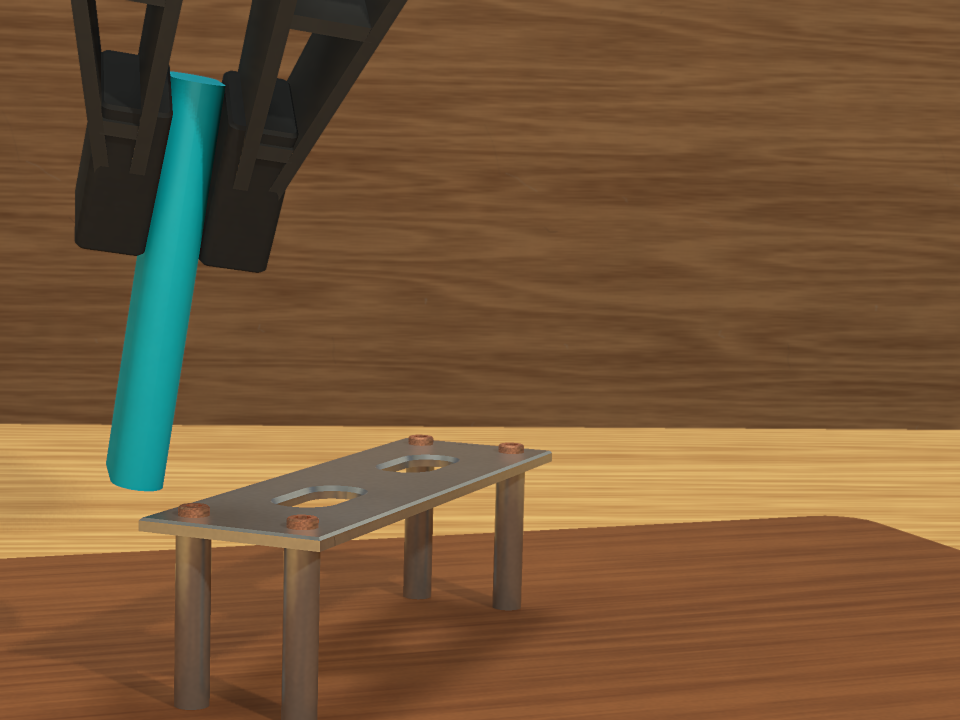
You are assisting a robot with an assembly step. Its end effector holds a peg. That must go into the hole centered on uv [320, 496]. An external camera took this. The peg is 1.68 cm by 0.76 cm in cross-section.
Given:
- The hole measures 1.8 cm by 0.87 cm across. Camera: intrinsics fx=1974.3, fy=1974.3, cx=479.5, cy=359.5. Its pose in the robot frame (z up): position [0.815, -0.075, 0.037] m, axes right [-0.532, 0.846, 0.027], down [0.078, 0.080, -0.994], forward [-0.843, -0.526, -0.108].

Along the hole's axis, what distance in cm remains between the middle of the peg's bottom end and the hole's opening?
0.3 cm

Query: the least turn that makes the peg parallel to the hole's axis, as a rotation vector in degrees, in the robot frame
[9, 1, 0]

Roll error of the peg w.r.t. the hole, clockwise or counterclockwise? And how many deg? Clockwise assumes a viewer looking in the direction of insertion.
counterclockwise, 38 degrees

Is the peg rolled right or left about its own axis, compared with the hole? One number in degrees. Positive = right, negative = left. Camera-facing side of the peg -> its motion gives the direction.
38

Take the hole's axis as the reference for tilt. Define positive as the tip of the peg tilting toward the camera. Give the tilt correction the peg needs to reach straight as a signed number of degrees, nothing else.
5

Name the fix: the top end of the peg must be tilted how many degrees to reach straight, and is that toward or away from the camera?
5 degrees away from the camera

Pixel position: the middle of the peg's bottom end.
[134, 475]

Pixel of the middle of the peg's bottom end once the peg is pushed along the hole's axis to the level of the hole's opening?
[133, 496]

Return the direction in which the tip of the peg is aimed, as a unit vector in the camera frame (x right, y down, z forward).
[-0.18, 0.97, 0.17]

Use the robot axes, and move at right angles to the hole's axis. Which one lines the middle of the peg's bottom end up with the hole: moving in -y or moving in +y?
+y

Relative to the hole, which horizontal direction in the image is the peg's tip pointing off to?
Left

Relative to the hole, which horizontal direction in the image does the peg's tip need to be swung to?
Right

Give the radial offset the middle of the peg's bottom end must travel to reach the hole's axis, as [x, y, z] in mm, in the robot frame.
[-17.6, 20.7, 0.0]

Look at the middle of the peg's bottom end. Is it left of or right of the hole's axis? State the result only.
left

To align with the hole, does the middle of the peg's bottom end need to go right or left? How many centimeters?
right, 2.7 cm

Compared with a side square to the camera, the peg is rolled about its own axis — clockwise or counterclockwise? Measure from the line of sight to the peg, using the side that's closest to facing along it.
counterclockwise
